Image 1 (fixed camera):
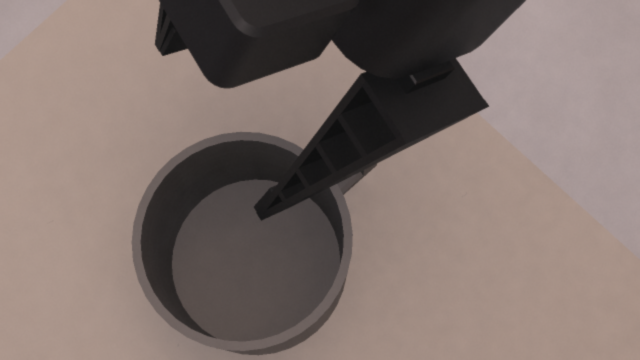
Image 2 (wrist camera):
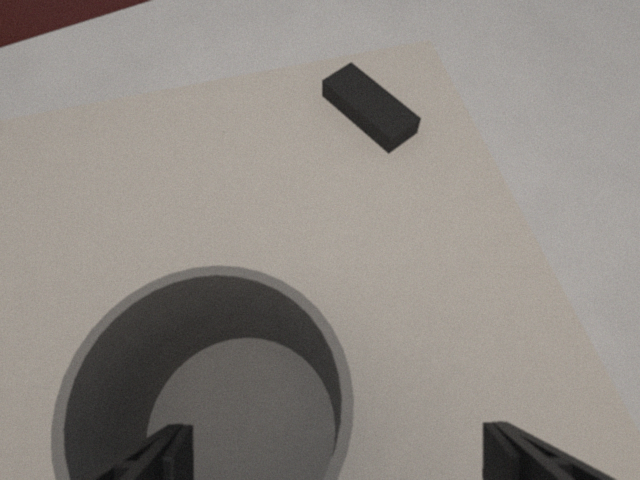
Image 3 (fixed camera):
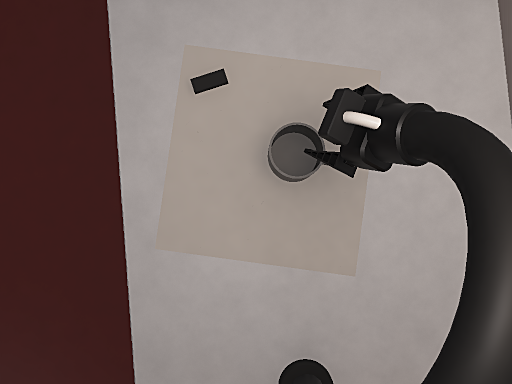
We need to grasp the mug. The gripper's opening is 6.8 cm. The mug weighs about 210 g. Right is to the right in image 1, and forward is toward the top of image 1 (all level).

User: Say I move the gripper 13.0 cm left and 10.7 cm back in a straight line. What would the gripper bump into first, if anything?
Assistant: Nothing
